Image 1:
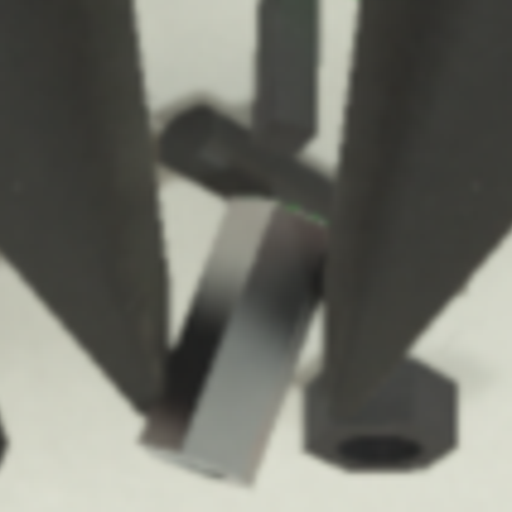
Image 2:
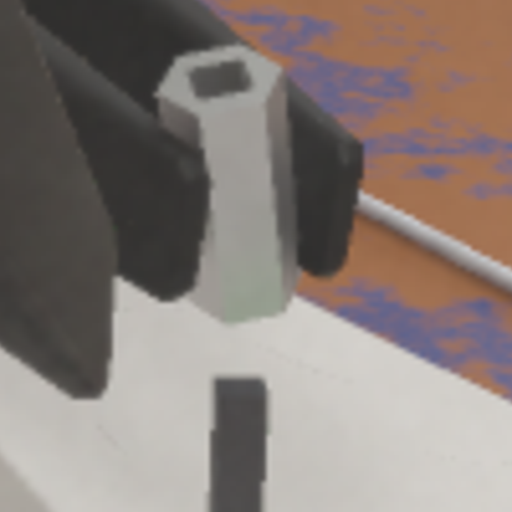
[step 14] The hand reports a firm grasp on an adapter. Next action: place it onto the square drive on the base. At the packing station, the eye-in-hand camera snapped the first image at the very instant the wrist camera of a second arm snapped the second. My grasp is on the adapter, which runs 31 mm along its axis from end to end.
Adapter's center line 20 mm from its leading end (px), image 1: (227, 378)
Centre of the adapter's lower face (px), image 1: (286, 222)
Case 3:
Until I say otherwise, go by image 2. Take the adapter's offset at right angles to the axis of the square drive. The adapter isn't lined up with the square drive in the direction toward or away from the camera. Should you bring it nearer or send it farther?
Nearer
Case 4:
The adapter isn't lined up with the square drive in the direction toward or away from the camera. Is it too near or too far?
Too far
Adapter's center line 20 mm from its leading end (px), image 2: (229, 158)
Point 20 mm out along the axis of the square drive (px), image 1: (278, 284)
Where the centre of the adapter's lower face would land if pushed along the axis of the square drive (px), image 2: (239, 381)
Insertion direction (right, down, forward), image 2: [-0.09, 0.92, 0.38]
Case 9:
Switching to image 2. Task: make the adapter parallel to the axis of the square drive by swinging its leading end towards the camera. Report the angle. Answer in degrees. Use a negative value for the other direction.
19
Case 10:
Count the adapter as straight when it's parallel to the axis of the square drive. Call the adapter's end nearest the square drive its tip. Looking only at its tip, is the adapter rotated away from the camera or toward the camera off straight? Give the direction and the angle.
Away from the camera, 19°
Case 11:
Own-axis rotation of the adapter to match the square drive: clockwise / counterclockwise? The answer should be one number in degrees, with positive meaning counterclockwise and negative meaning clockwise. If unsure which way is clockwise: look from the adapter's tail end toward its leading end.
-4
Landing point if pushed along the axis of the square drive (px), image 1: (289, 132)
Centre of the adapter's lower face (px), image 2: (244, 289)
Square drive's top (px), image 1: (283, 138)
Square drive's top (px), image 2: (241, 386)
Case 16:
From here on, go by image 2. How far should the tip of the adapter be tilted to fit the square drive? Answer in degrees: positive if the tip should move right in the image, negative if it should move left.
-8°
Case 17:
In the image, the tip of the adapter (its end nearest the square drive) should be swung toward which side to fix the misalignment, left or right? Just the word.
left
